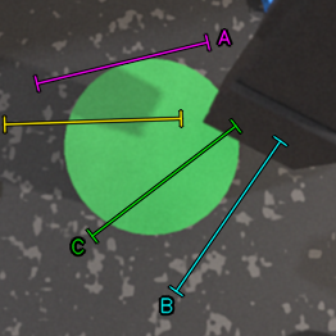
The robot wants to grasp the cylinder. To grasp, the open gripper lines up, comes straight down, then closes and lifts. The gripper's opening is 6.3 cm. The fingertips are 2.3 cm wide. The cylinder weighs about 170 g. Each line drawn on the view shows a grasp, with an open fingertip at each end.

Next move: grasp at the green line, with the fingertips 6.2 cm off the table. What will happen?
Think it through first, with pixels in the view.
Open fingertips: (92, 235) and (235, 126)
Way in: clear.
The fingers overlap it by 3.8 cm from their tips.
Width at the pads: 4.9 cm
Once gripped, the pads press on it head-on.
Weight: about 170 g
Center of mass: (149, 155), 1.1 cm horizontally from the middle of where it's gripped
The pads can hold that.
Answer: It's held firmly, and lifts cleanly.
